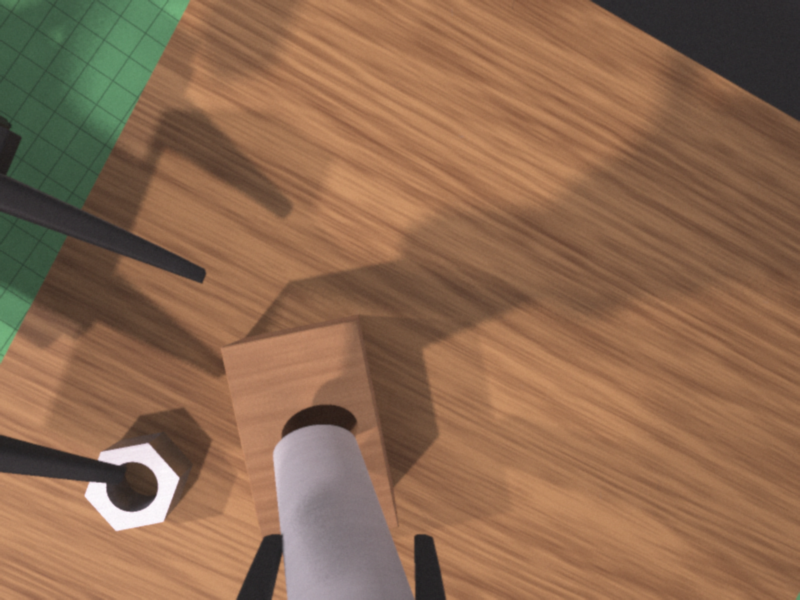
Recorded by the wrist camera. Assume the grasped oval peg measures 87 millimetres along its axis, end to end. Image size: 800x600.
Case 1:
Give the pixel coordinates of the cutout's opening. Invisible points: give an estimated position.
[320, 431]
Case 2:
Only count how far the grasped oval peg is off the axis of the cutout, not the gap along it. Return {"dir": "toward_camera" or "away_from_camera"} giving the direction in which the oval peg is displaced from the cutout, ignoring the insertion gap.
{"dir": "away_from_camera"}
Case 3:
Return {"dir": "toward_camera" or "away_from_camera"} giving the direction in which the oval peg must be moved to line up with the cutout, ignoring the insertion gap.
{"dir": "toward_camera"}
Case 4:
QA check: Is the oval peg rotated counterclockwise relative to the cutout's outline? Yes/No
No
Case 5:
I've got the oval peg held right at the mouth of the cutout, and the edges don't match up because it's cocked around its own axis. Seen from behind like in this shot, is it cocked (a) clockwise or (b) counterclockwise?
a
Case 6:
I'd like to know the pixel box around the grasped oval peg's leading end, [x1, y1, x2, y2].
[273, 424, 356, 475]
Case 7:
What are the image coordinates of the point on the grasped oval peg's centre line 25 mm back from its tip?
[327, 499]
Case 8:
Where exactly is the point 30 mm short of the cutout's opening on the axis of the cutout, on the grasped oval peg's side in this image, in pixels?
[311, 458]
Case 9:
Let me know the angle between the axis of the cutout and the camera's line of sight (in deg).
16°
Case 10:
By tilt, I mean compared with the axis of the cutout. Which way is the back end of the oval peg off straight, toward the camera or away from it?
Away from the camera, by 13°.
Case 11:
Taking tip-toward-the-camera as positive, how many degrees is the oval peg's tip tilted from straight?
13 degrees
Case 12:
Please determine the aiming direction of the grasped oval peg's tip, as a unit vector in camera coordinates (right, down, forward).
[-0.28, -0.31, 0.91]
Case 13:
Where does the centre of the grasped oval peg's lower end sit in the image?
[316, 450]
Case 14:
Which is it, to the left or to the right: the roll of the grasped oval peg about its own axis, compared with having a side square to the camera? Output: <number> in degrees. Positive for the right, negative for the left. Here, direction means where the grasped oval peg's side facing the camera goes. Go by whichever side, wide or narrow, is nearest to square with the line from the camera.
11
